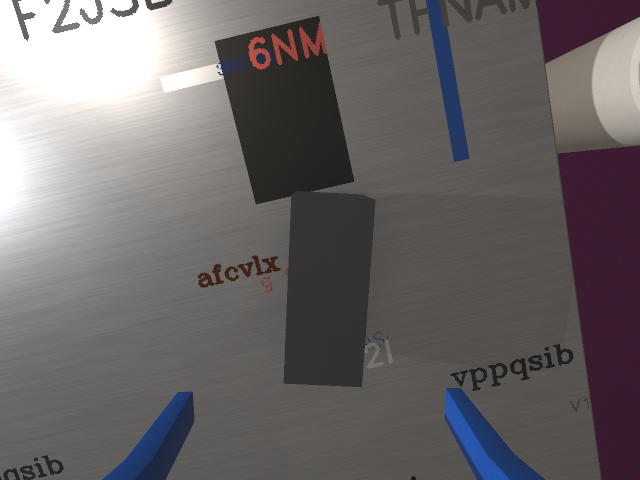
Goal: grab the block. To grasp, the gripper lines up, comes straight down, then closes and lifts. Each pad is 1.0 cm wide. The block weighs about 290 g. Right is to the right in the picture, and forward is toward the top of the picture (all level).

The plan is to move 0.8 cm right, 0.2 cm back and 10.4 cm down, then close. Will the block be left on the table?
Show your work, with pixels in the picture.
Open fingertips: [265, 302] and [398, 301]
Their height above the table: 7.0 cm
Way in: clear.
Between the pads: nothing. They close 0.5 cm short of it.
Answer: Yes.

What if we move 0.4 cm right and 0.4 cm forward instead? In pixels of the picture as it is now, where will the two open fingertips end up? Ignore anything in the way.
[208, 394] and [460, 391]

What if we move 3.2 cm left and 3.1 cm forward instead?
[74, 304] and [336, 301]

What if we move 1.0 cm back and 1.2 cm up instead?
[182, 467] and [457, 463]

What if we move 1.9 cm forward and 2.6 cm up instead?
[154, 394] and [485, 390]

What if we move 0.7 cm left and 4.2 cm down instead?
[207, 347] and [393, 344]

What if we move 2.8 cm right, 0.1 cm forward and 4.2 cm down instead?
[297, 345] and [483, 343]

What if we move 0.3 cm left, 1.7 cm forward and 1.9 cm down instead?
[197, 327] and [419, 325]
